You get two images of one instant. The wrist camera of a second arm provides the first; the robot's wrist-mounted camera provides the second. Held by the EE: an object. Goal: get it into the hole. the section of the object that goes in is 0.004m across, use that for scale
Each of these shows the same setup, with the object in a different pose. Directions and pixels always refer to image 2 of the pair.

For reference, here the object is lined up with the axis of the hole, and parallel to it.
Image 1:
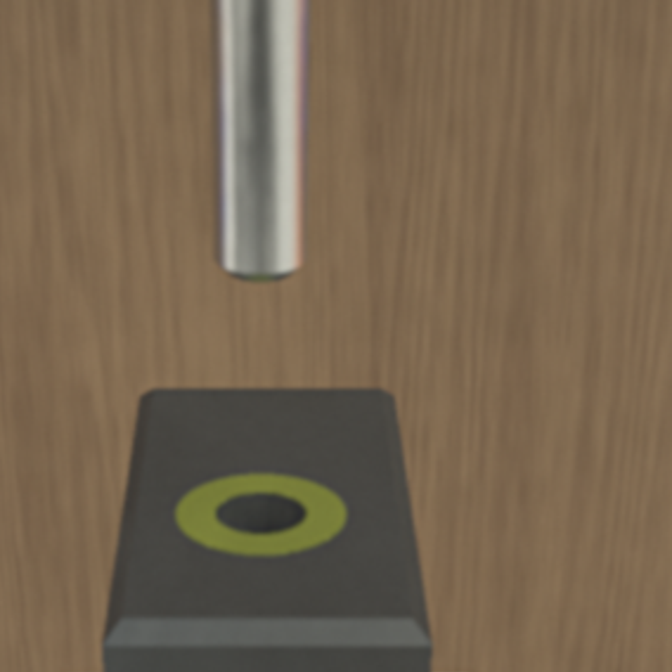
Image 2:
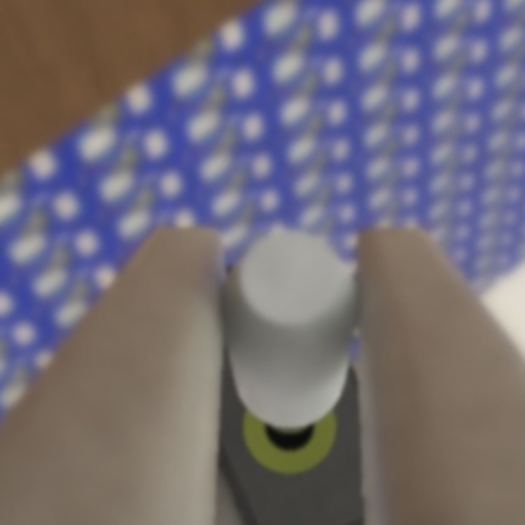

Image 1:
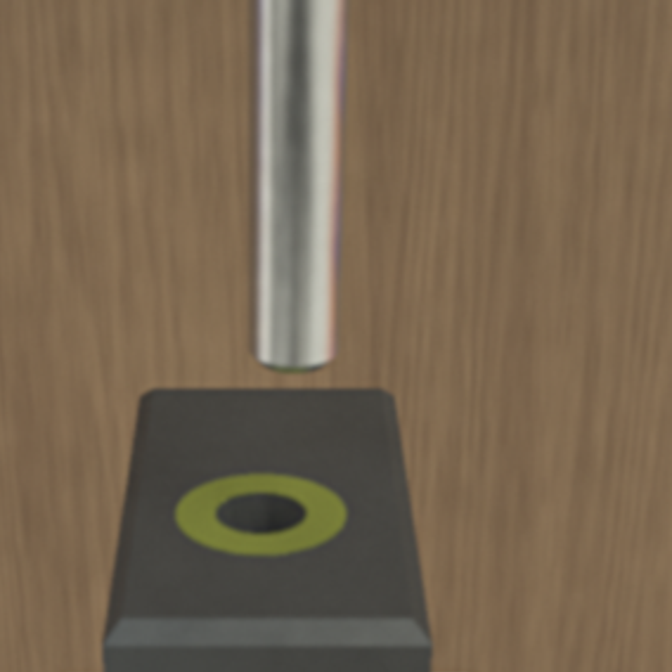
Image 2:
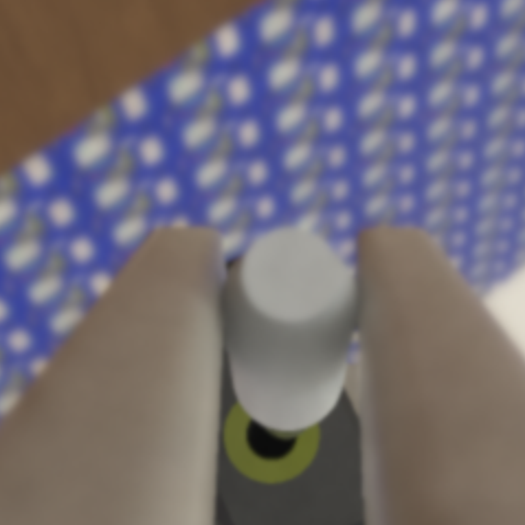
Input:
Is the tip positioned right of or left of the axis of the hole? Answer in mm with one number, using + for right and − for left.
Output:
1.2
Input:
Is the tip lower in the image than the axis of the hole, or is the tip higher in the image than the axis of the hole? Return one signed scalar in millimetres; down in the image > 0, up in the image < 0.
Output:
-0.7
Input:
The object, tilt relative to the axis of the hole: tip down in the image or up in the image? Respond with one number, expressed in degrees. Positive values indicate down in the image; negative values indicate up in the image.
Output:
0.4
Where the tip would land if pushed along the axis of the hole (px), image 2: [286, 425]
